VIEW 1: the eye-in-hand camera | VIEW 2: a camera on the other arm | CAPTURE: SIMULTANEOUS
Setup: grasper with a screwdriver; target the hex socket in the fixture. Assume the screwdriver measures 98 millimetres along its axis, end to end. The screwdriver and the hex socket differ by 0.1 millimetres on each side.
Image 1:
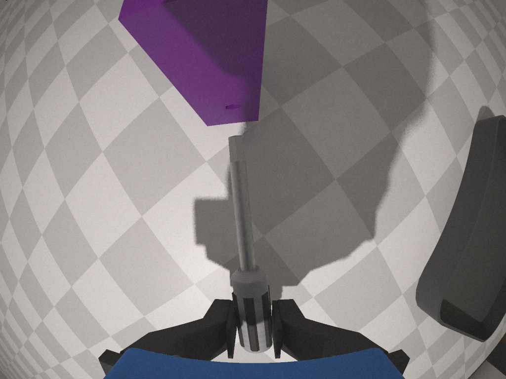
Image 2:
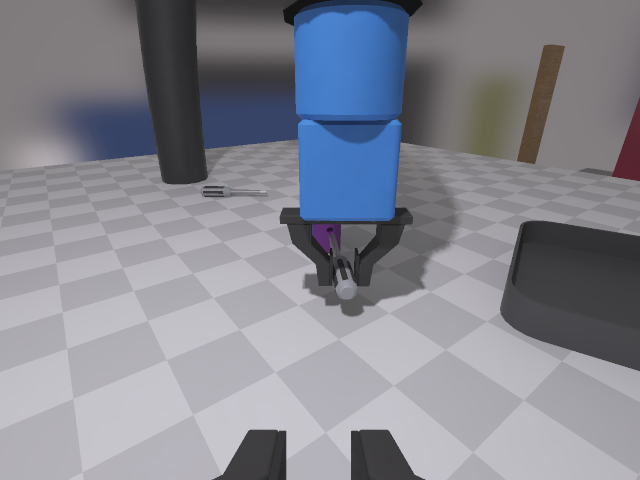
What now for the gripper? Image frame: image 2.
It's lined up and straight, so push it straight in.
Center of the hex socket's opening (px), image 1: (233, 107)
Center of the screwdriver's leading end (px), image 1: (235, 136)
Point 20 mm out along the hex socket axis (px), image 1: (237, 155)
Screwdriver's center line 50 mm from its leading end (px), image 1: (247, 261)
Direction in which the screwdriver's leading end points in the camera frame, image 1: [-0.09, -0.99, -0.05]
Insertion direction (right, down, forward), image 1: [-0.09, -0.99, -0.05]
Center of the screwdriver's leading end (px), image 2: (331, 235)
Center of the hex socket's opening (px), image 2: (329, 230)
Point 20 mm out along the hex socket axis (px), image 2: (332, 238)
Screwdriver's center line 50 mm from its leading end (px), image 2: (338, 260)
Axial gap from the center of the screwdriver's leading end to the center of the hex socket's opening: 12 mm
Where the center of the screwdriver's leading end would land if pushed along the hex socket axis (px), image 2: (329, 230)
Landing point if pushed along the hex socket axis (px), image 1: (233, 107)
